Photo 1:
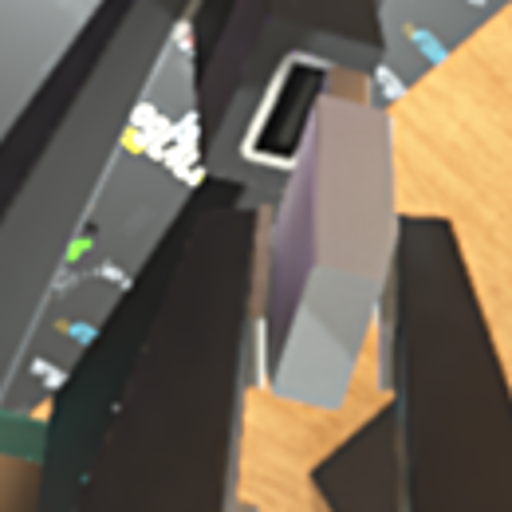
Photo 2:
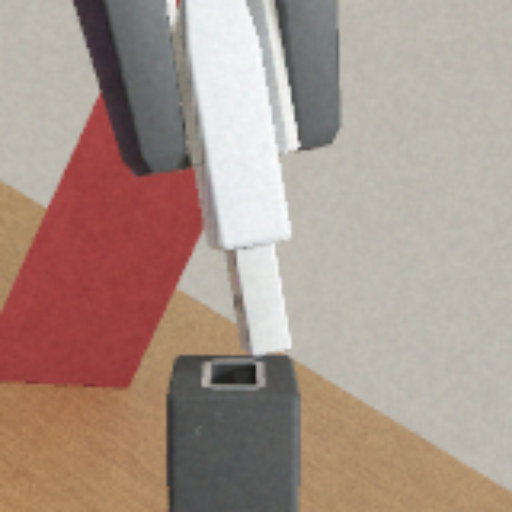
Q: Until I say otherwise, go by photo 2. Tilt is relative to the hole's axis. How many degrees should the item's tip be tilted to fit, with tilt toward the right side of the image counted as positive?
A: -10°

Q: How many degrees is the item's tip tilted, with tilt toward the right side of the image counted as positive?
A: 10°

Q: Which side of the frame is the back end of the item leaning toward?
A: Left

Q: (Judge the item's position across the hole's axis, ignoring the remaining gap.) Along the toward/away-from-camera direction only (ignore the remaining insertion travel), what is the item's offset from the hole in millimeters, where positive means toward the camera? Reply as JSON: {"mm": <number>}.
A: {"mm": -2.2}

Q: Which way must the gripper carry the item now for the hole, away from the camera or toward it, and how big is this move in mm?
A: Toward the camera, 2.2 mm.

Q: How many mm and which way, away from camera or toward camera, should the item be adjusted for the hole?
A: 2.2 mm toward the camera.

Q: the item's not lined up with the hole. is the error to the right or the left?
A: to the right

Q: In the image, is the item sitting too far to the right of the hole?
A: Yes

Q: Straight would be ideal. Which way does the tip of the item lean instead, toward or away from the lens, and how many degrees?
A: Toward the lens, 5°

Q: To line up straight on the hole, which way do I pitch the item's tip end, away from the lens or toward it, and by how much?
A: Away from the lens, 5°
